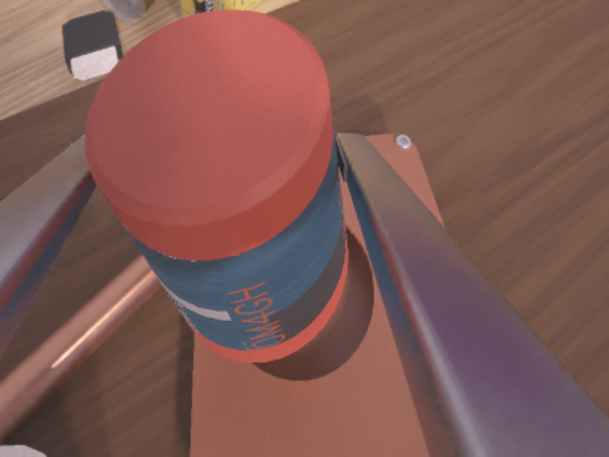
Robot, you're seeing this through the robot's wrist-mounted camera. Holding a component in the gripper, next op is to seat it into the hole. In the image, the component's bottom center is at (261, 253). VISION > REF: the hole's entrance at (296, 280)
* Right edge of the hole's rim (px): (373, 277)
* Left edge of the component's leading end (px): (184, 260)
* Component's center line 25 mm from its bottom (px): (248, 215)
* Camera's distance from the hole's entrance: 22.7 cm
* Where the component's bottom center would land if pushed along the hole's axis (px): (265, 306)
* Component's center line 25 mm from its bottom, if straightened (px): (259, 212)

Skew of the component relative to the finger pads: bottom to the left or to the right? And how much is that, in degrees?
11 deg right

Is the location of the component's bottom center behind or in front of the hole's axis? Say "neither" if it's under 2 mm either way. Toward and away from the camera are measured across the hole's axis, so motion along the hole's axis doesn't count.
In front

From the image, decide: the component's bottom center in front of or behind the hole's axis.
In front

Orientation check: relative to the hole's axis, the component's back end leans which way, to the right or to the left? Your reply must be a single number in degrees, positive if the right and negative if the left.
-7

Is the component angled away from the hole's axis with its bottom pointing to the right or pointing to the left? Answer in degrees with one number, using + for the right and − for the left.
7

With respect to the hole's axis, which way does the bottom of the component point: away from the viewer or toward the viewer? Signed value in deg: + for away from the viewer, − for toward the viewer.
1

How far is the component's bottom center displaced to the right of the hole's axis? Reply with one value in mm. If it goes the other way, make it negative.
-11.6

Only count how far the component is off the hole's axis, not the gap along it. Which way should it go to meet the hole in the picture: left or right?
Right
